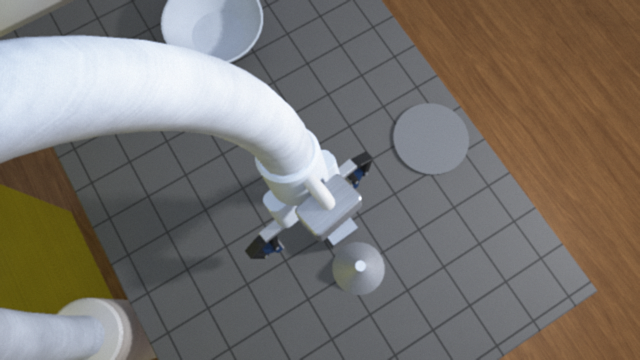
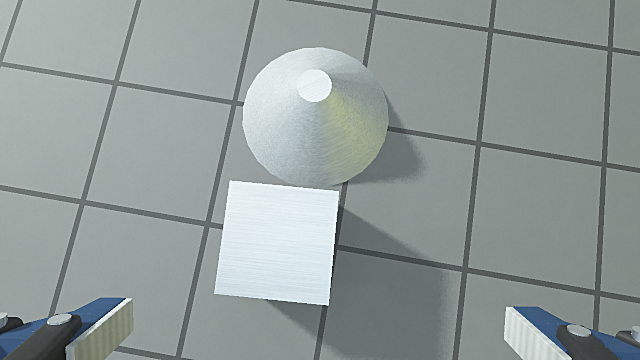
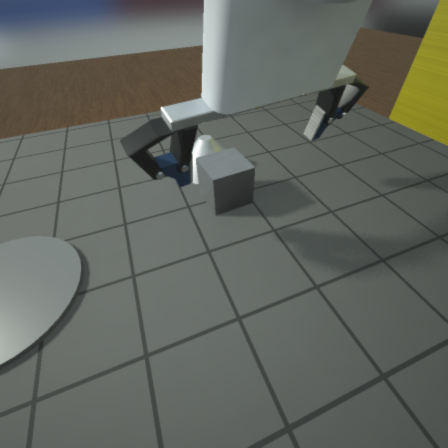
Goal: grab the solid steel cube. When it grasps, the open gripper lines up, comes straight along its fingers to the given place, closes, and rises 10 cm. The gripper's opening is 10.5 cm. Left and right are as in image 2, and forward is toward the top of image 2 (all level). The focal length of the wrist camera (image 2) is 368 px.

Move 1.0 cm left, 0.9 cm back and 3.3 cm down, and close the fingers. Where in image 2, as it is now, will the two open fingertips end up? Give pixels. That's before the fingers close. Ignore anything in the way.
(149, 320) and (432, 327)

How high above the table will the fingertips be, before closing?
1.5 cm

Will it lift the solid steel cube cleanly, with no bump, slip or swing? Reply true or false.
false
